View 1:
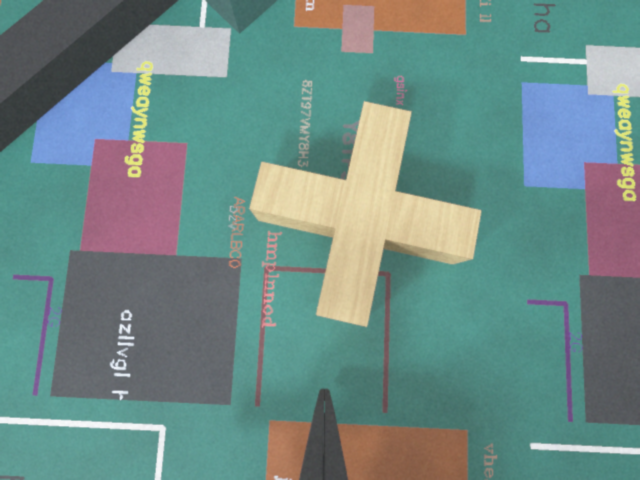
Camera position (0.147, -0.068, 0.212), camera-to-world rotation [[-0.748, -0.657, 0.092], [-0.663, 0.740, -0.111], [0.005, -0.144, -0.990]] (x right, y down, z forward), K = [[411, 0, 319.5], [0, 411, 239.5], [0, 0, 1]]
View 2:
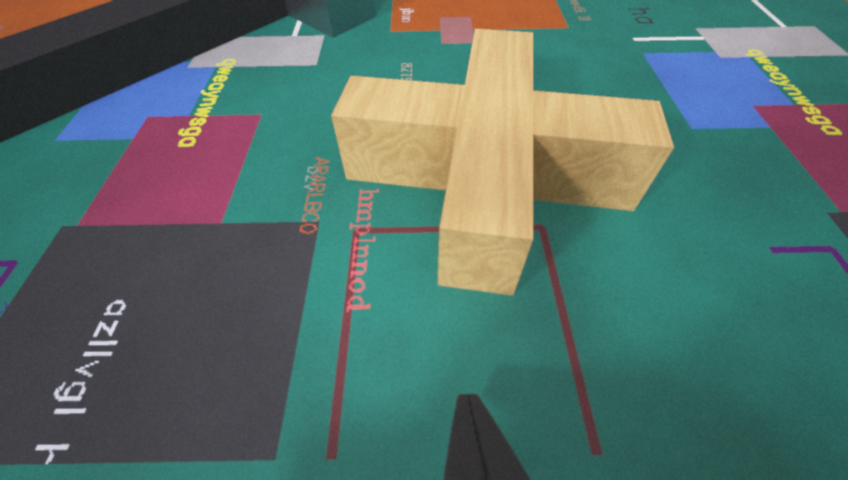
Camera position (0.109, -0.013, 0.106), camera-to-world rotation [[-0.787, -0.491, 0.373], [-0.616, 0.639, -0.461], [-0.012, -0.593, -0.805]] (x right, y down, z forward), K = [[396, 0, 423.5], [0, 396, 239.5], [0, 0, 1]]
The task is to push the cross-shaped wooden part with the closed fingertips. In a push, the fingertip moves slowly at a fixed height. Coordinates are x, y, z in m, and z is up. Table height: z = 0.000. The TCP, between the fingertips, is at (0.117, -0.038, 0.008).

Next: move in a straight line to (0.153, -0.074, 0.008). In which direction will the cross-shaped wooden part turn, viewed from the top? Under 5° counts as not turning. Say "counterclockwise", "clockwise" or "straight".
clockwise

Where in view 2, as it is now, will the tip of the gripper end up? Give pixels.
(436, 231)

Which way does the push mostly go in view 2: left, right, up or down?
up

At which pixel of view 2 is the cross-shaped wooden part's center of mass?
(491, 143)
